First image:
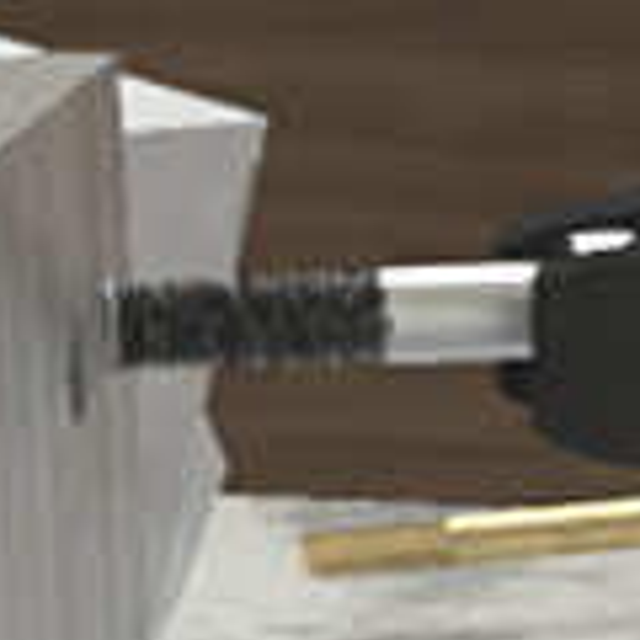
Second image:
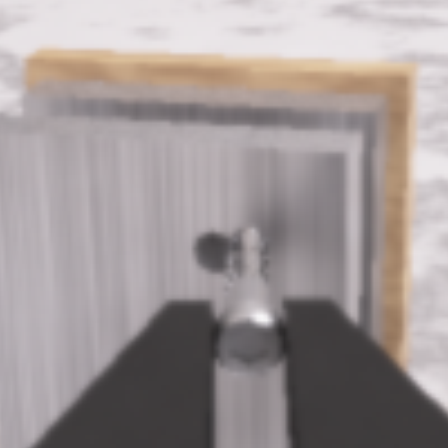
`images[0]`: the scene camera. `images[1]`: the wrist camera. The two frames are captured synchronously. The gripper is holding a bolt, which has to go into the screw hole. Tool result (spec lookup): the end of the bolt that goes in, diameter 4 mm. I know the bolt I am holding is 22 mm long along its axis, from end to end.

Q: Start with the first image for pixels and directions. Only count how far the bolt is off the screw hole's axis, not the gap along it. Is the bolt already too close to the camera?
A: No
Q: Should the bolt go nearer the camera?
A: Yes
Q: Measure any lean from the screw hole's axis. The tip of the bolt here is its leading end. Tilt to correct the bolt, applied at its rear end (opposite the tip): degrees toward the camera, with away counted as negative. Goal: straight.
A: 15.9°
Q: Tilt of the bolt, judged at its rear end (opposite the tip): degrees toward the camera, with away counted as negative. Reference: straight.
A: -15.9°
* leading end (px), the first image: (106, 327)
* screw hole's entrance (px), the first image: (77, 373)
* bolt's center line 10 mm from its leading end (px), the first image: (344, 318)
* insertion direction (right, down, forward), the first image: [-0.99, -0.01, 0.15]
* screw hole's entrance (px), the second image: (214, 252)
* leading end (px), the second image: (247, 246)
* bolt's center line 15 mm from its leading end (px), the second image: (248, 310)
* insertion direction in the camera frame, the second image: [0.30, -0.42, 0.86]
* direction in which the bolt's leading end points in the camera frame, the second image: [0.03, -0.45, 0.89]
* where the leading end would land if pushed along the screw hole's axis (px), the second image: (248, 243)
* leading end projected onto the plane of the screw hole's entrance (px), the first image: (91, 327)
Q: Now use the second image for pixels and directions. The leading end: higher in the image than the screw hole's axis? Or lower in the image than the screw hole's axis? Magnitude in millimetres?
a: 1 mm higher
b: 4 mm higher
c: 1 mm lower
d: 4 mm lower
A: a
